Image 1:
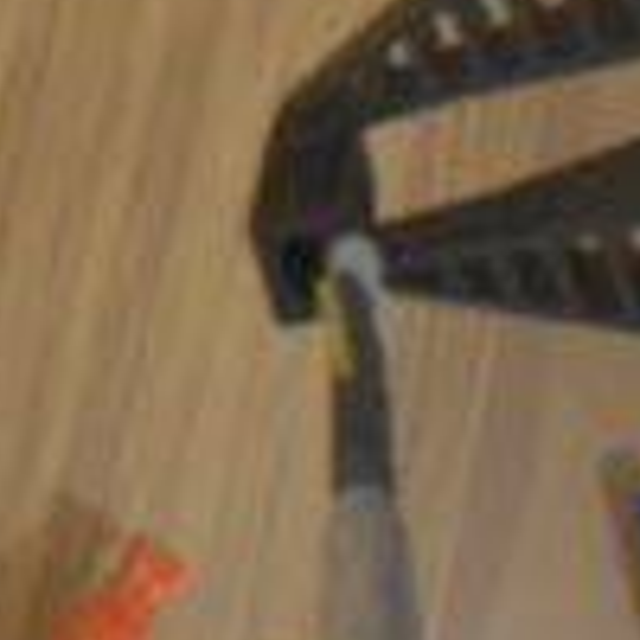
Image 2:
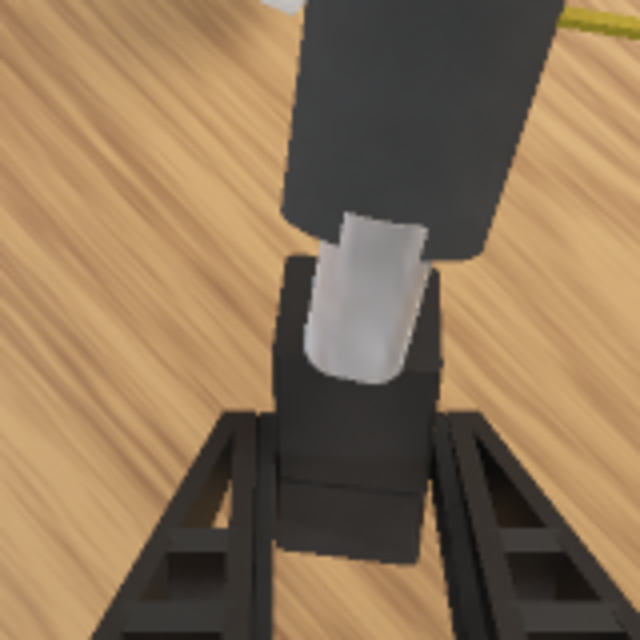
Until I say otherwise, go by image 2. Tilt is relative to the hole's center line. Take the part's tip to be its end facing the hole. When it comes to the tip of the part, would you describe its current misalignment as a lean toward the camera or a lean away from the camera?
Away
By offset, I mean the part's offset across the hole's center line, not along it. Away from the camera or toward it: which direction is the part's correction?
Away from the camera.
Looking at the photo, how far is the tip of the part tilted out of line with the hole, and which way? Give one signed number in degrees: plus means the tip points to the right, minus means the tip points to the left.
-6°
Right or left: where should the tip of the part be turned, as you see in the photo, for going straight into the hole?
right
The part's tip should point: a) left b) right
b
